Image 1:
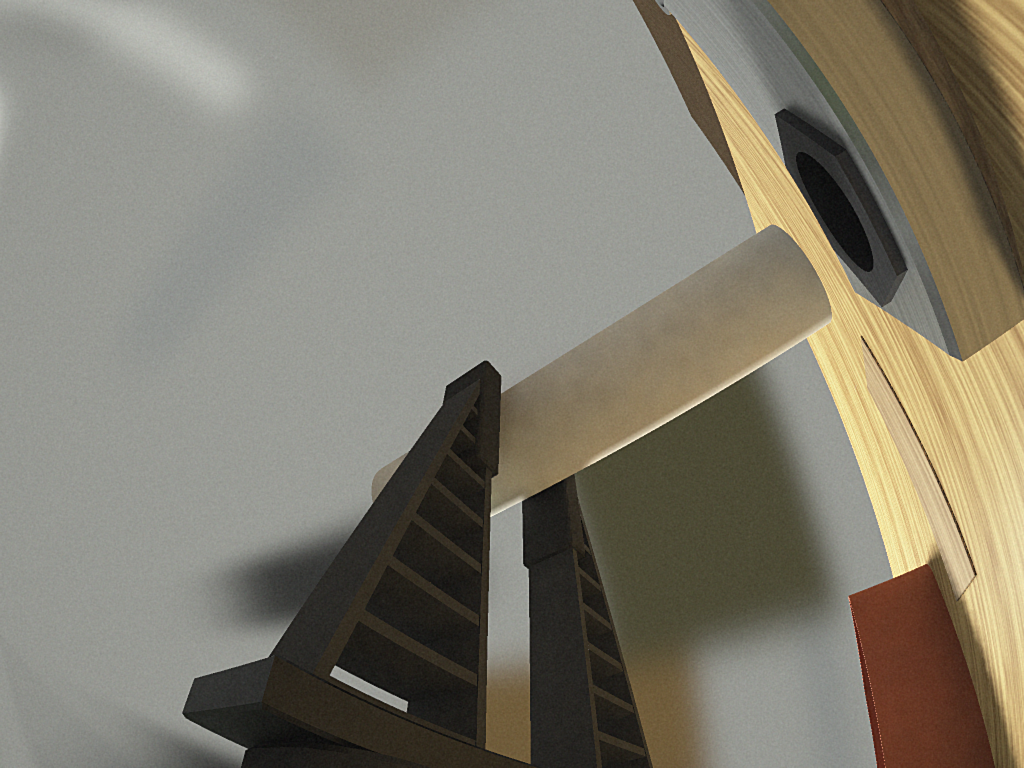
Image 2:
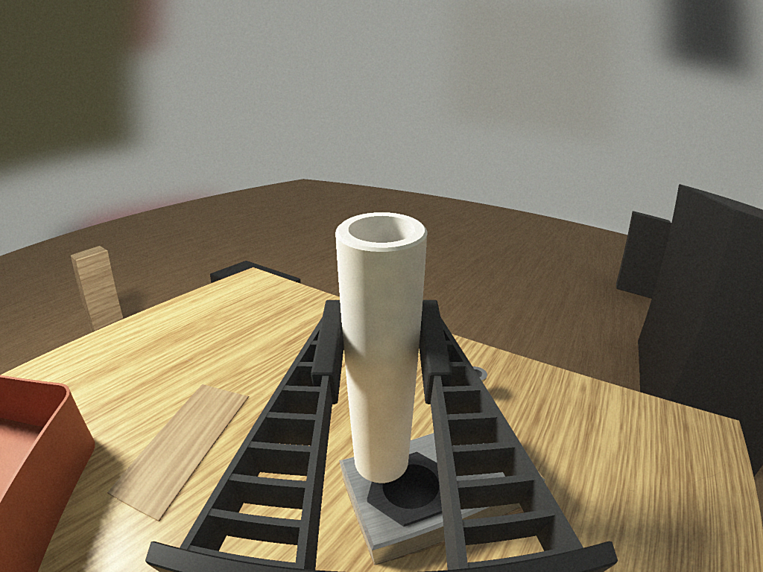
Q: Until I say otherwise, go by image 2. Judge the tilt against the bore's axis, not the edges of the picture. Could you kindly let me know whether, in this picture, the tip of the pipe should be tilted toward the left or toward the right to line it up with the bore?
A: The tip should be tilted toward the right.
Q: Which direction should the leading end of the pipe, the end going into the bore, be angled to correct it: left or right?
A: right
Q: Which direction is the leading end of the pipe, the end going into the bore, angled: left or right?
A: left
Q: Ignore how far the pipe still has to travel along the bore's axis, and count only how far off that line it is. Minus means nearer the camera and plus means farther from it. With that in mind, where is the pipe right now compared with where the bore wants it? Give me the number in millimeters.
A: +9.4 mm
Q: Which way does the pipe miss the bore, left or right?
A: left
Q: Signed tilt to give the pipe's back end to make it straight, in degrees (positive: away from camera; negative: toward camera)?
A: +7.2°
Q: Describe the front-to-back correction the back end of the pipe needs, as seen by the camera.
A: Leaning away from the camera
